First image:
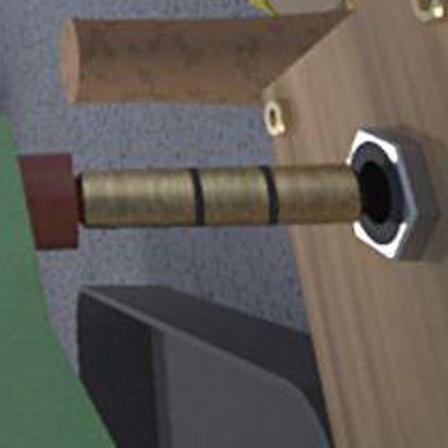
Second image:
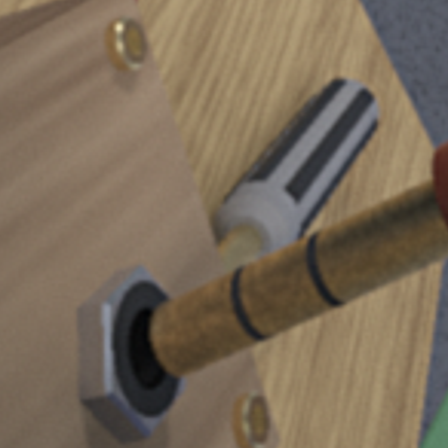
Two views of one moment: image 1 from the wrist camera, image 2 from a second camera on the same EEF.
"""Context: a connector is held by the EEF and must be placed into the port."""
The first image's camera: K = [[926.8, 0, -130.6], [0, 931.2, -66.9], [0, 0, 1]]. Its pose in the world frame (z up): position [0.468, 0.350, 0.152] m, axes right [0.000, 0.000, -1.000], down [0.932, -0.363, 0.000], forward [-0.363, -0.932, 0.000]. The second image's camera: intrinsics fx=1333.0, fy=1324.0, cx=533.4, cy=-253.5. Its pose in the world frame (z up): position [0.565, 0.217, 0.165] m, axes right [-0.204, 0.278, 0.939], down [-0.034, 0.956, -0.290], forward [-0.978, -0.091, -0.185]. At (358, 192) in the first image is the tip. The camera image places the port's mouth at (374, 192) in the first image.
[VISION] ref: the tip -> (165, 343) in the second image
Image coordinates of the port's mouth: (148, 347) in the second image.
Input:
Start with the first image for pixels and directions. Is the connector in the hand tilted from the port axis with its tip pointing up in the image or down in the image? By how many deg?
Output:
Up, 1°

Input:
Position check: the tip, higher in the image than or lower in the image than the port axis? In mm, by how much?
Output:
0.0 mm

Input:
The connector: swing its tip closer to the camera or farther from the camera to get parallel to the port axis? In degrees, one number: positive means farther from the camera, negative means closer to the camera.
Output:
10

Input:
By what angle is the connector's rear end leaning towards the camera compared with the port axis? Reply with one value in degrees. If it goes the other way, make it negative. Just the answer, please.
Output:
-10
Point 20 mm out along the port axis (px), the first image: (189, 192)
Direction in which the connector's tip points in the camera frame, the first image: [0.98, -0.07, -0.17]
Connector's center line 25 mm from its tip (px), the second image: (412, 229)
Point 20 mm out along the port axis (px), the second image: (359, 299)
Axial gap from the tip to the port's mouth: 1.7 mm
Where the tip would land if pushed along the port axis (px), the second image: (148, 347)
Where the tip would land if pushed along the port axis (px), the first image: (374, 192)
